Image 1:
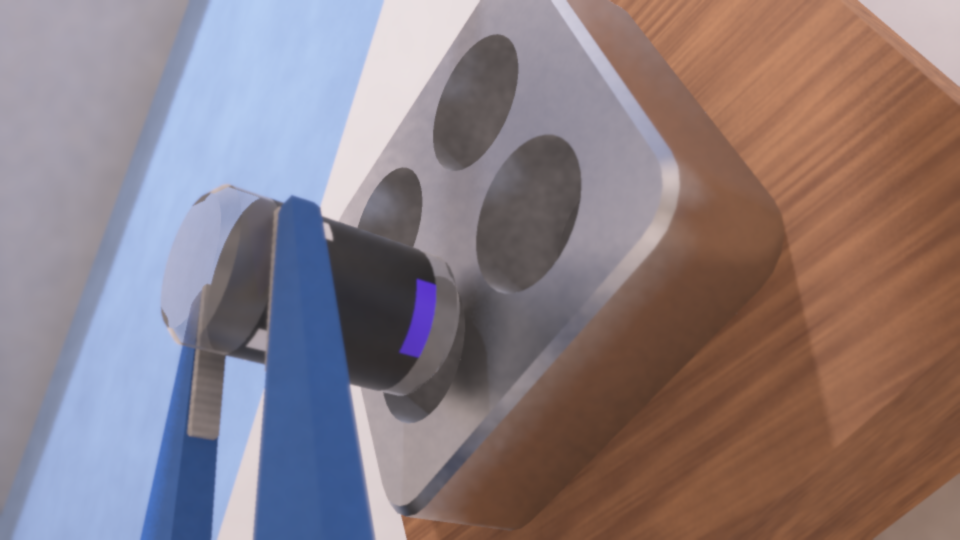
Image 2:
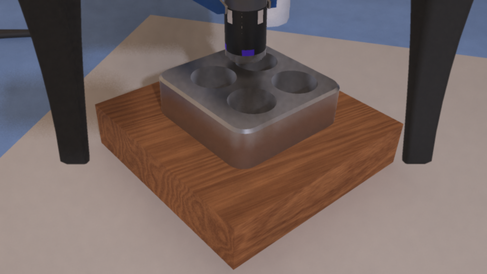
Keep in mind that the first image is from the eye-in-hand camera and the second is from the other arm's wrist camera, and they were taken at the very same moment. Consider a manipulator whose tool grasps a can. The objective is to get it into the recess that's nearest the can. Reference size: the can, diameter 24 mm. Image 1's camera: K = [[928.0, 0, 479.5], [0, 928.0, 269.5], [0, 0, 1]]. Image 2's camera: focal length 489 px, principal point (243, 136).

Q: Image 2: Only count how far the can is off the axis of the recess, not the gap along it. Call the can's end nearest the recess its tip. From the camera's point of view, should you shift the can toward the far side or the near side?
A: The far side
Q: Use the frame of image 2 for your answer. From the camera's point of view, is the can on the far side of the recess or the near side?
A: The near side
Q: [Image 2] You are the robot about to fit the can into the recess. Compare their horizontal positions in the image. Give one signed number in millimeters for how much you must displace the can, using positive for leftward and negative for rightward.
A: -6 mm
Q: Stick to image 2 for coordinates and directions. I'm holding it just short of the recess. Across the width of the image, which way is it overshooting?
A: To the left.
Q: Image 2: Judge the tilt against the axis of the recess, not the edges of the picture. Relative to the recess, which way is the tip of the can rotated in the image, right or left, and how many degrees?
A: Right, 2 degrees
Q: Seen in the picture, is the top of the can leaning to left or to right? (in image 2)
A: left
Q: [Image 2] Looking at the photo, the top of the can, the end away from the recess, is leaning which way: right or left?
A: left
